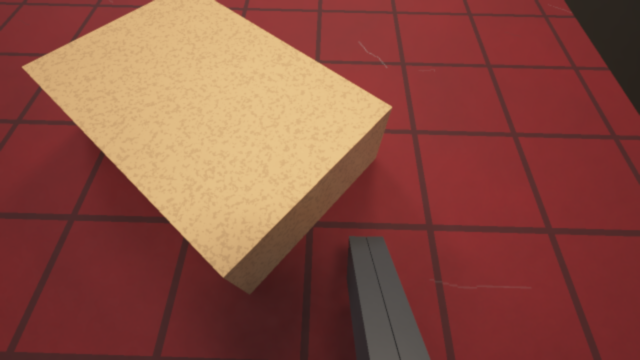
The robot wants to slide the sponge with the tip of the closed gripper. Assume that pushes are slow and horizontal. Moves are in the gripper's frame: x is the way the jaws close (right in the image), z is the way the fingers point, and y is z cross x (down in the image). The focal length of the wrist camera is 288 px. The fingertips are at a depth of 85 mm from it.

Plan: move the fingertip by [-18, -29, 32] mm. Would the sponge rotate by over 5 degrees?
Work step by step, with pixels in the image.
The push goes from [364, 257] to [306, 138].
In the image, it goes mostly up.
The center of mass is at [213, 116]. Projected to the push's height, it's at [217, 123].
The push's line passes right of the center of mass.
Pushing up, right of the center of mass, turns it counterclockwise.
Answer: Yes.
